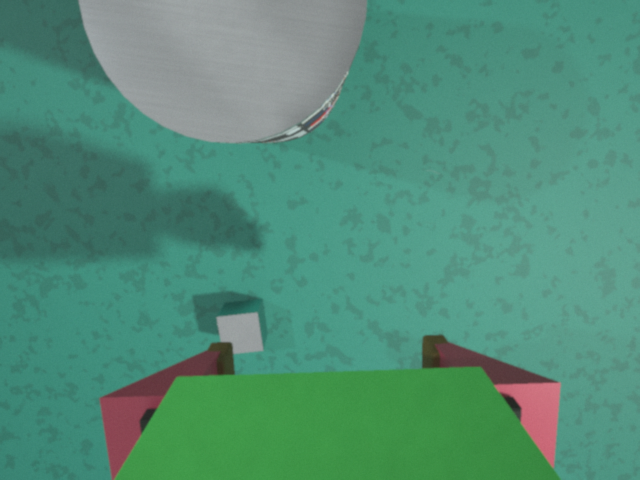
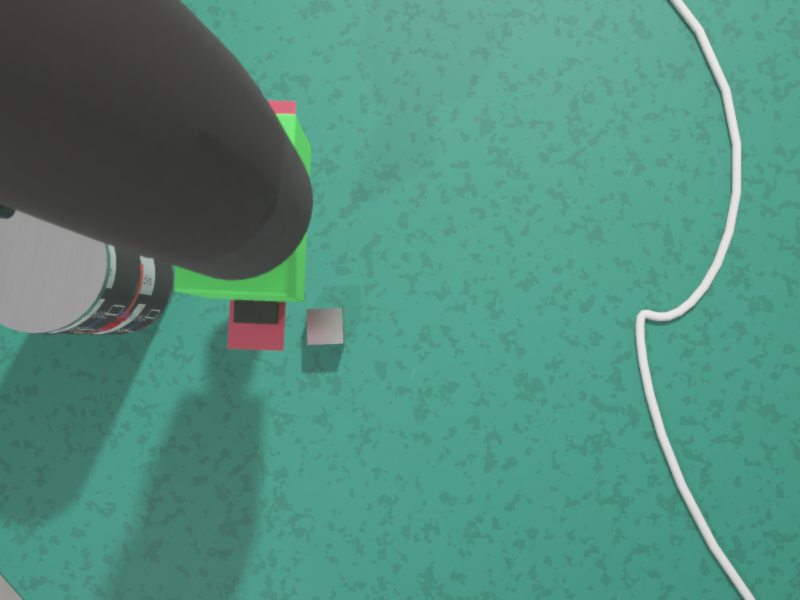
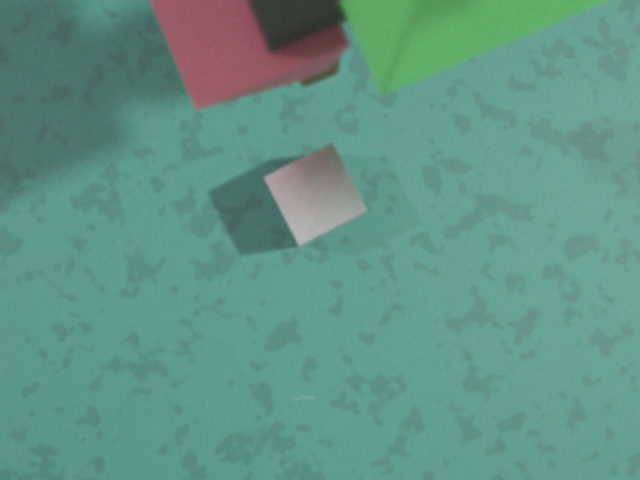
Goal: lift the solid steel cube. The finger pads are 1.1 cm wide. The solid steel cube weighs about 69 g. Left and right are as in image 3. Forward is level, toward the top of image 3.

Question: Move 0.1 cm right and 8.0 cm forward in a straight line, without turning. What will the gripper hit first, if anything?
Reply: The can
